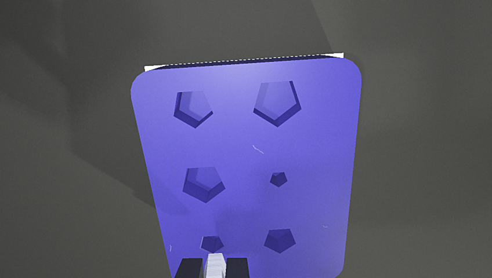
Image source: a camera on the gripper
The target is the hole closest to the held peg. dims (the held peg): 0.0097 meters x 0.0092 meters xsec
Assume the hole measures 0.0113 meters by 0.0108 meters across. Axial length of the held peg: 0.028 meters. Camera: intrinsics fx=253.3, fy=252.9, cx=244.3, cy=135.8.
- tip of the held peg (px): (215, 262)
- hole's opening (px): (211, 244)
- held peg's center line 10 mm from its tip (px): (214, 275)
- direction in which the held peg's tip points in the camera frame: [-0.09, -0.04, 1.00]
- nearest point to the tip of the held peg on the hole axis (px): (209, 260)
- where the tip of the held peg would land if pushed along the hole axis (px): (217, 246)

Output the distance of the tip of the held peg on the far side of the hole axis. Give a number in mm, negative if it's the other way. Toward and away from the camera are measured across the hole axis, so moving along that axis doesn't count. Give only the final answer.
0.8

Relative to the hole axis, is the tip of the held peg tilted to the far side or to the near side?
far side
